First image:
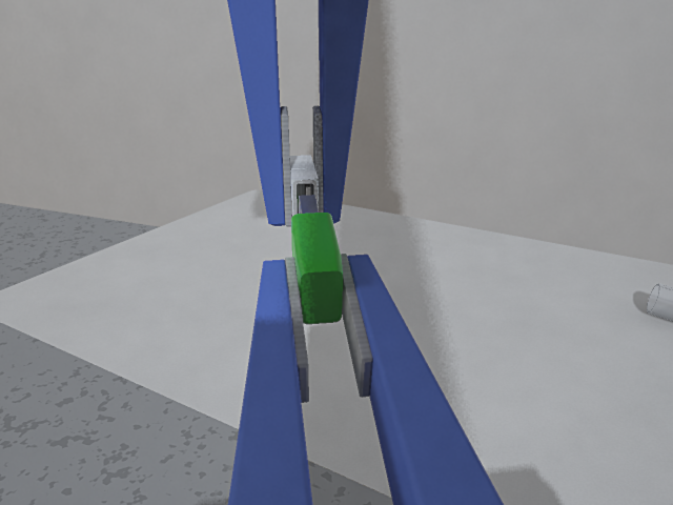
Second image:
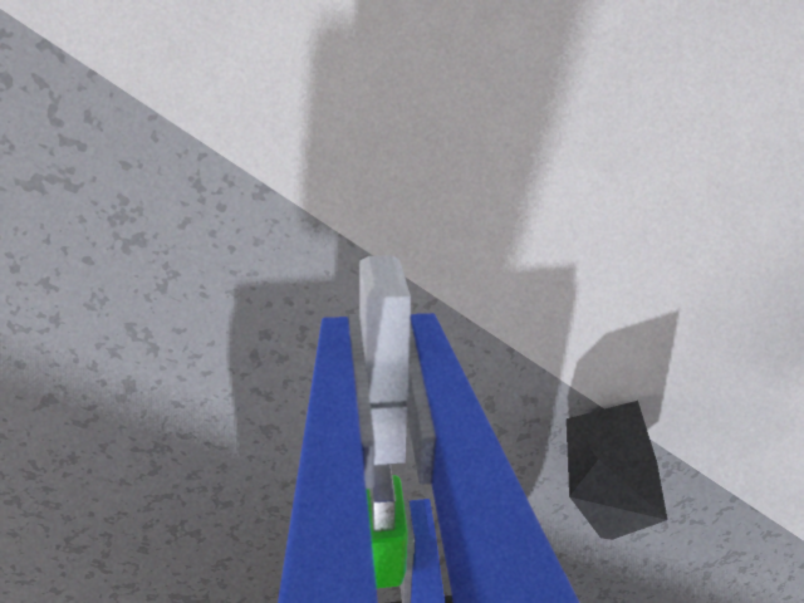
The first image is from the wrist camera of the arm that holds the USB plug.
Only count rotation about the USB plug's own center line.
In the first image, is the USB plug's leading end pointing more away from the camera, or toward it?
Away

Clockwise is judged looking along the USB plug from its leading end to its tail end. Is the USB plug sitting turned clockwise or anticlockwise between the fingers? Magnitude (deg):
0.0 deg

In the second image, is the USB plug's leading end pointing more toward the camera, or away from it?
Toward

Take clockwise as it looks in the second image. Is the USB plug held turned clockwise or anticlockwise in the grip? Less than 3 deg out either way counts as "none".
none
